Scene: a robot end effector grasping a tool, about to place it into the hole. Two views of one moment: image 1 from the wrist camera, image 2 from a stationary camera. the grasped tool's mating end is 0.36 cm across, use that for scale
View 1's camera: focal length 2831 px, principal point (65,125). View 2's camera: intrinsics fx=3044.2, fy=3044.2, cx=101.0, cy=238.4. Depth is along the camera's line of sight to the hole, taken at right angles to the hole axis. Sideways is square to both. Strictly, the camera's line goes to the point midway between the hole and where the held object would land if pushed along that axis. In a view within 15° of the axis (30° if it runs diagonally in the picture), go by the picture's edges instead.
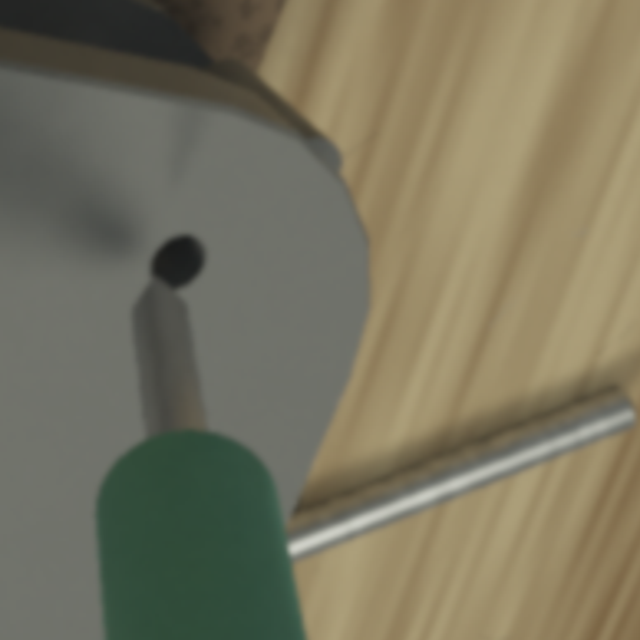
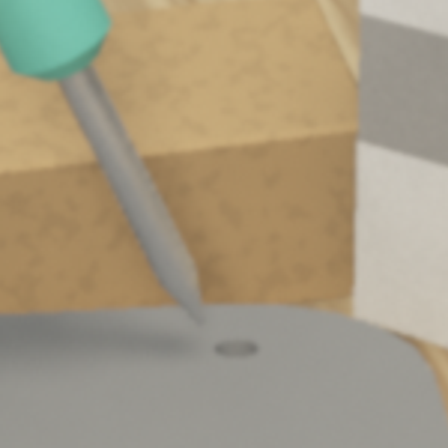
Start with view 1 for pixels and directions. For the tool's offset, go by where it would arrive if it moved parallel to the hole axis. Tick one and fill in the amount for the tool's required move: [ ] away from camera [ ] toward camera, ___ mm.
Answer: Away from camera, 2.5 mm
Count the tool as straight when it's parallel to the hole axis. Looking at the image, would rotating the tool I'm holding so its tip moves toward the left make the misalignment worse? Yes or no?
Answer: No
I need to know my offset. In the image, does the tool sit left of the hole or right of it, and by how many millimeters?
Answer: Left of it, 1.8 mm
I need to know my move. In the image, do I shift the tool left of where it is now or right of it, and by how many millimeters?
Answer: Right of it, 1.8 mm
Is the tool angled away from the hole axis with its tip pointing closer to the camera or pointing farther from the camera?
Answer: Farther
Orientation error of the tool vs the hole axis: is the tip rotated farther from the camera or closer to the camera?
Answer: Farther
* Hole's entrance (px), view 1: (178,262)
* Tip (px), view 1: (155,279)
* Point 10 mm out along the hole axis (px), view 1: (248,337)
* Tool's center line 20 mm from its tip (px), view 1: (175,425)
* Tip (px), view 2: (202,323)
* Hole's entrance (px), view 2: (236,348)
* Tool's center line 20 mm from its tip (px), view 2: (109,140)
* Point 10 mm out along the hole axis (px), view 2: (234,247)
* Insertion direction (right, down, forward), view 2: [0.04, 0.93, 0.37]
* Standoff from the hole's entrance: 2.7 mm
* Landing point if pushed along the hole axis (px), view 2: (202,351)
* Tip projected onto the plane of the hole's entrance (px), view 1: (136,259)
